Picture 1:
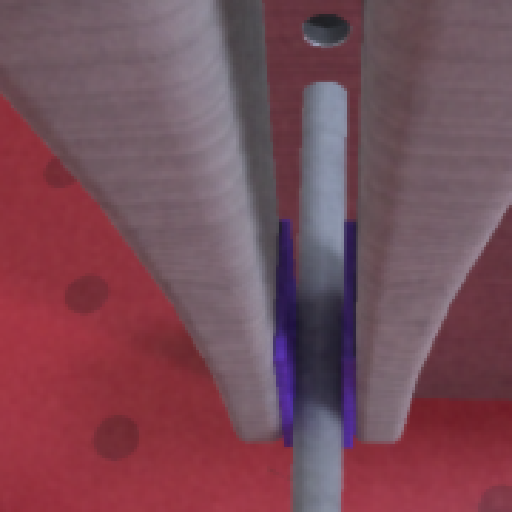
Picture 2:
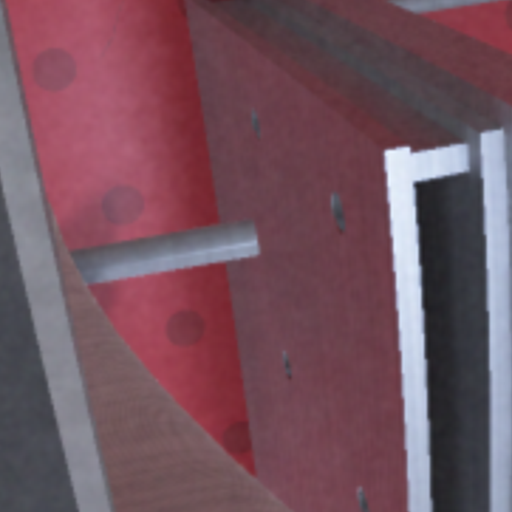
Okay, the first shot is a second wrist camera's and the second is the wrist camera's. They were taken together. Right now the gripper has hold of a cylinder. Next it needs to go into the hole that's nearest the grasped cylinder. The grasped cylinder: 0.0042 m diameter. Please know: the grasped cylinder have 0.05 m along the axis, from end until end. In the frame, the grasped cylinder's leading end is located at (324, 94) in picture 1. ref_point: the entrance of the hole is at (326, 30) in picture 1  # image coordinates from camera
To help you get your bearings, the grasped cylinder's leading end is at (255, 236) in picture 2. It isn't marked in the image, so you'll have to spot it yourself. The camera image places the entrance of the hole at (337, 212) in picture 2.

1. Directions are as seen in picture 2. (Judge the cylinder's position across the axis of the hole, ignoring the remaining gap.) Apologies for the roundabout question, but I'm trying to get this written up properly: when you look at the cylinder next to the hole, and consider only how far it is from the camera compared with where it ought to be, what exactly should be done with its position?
Move it farther from the camera
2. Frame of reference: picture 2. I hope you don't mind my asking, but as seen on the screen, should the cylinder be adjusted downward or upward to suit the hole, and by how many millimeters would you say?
Upward, 0.8 mm
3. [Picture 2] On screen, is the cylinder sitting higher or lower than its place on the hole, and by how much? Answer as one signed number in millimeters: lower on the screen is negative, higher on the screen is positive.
-0.8 mm
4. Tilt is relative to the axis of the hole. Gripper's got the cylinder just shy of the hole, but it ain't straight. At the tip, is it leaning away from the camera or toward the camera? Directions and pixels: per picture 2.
Toward
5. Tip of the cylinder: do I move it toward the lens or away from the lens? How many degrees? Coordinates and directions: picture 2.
Away from the lens, 4°
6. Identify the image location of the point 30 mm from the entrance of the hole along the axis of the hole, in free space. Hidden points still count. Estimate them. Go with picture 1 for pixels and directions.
(318, 271)
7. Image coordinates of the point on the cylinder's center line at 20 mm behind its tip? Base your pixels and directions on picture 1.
(320, 274)
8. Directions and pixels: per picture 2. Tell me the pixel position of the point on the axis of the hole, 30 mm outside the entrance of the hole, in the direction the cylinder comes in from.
(84, 264)
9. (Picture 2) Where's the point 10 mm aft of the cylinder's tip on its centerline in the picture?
(168, 251)
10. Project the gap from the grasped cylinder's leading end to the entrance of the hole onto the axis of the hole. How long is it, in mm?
10.4 mm
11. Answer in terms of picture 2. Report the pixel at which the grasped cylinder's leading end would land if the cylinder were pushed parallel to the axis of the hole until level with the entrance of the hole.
(342, 218)
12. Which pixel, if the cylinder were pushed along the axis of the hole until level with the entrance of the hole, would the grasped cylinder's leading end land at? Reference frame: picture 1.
(327, 19)
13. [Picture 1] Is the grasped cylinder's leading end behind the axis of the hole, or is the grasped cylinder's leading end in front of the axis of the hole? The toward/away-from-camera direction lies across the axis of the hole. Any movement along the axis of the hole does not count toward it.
in front
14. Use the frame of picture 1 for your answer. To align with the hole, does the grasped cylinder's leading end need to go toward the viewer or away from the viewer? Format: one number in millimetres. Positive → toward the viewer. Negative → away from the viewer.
-1.7
